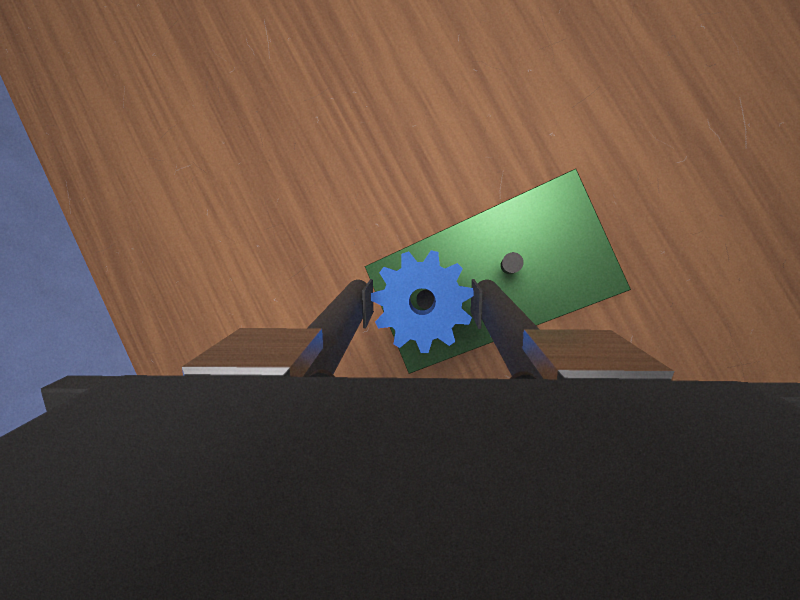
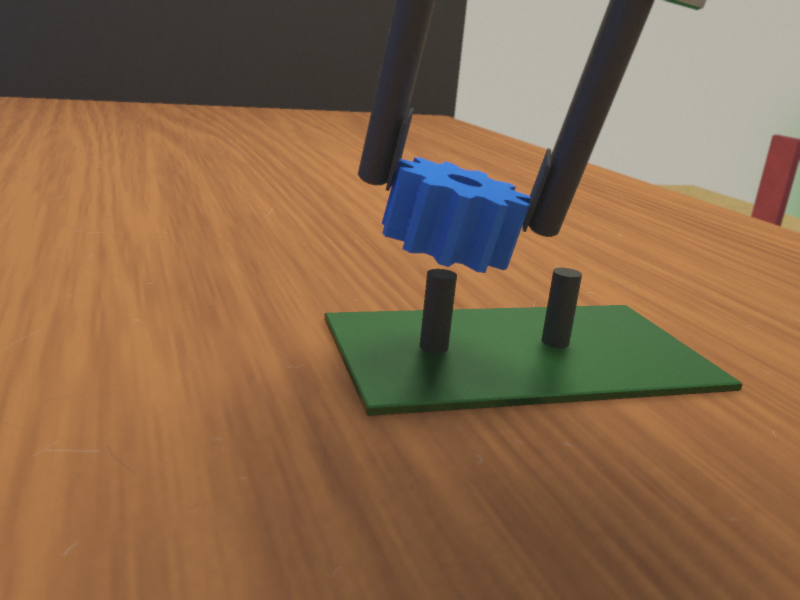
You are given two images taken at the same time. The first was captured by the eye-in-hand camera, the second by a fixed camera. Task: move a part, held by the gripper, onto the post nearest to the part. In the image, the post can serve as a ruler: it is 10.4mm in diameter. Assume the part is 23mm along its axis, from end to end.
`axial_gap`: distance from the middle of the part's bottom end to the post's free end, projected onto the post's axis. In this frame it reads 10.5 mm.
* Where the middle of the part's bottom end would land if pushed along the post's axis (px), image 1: (425, 297)
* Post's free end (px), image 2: (442, 273)
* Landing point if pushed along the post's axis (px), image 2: (442, 272)
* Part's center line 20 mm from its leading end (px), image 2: (462, 188)
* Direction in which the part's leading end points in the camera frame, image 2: [-0.26, 0.89, 0.37]
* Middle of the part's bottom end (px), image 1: (422, 298)
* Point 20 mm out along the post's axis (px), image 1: (418, 301)
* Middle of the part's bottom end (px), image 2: (445, 243)

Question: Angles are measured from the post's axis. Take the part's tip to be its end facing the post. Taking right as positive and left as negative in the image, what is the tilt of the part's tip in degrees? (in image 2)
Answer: -10.4°

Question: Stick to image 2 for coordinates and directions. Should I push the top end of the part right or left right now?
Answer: Left
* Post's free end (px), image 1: (425, 299)
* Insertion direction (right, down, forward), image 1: [0.22, -0.03, 0.98]

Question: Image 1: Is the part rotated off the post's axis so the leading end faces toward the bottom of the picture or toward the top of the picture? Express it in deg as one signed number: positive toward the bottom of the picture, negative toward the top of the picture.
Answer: -0.8

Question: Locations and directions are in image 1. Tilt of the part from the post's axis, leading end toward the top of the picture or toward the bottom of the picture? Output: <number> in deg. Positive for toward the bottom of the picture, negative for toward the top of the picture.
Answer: -0.8
